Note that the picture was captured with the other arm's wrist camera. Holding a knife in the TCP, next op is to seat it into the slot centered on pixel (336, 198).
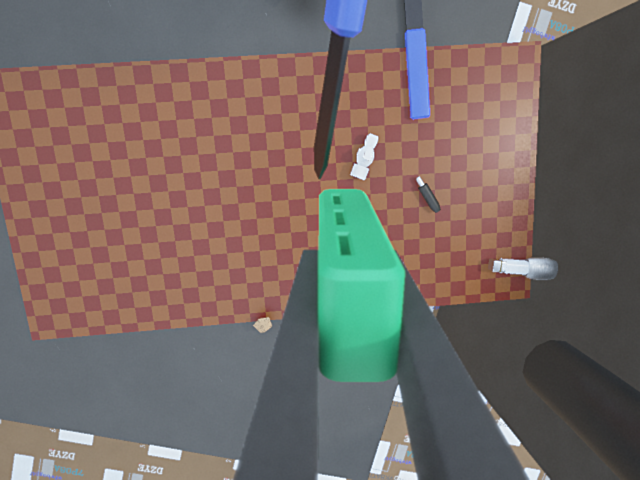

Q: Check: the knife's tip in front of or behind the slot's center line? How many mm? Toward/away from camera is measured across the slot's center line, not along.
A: In front, 9 mm
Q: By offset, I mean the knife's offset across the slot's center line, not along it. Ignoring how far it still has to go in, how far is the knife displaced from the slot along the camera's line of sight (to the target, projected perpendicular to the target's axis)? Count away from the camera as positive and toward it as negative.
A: -9 mm
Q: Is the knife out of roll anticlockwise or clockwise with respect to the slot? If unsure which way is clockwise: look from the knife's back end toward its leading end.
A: Anticlockwise
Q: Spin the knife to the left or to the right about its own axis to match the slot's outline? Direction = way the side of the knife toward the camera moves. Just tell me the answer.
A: Left
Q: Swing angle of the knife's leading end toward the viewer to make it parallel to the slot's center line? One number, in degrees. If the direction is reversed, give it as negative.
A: 15
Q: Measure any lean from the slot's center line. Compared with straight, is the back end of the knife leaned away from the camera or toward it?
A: Toward the camera
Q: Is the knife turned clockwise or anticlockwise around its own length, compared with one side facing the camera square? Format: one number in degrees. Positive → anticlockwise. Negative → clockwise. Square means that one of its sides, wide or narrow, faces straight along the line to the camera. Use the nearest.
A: 16
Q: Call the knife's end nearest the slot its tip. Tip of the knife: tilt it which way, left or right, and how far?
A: 9° to the right
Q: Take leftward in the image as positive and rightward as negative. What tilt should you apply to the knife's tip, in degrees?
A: -9°
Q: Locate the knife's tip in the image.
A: (317, 174)
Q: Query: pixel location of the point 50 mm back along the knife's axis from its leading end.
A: (339, 37)
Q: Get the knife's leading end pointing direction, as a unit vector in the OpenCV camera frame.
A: [-0.15, 0.82, 0.55]
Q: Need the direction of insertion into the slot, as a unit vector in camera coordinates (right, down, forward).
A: [0.00, 0.94, 0.33]
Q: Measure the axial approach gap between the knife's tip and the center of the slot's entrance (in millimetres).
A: 12 mm
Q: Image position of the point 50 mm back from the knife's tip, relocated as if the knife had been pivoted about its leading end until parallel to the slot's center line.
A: (317, 35)
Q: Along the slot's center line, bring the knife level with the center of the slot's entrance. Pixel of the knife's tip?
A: (317, 203)
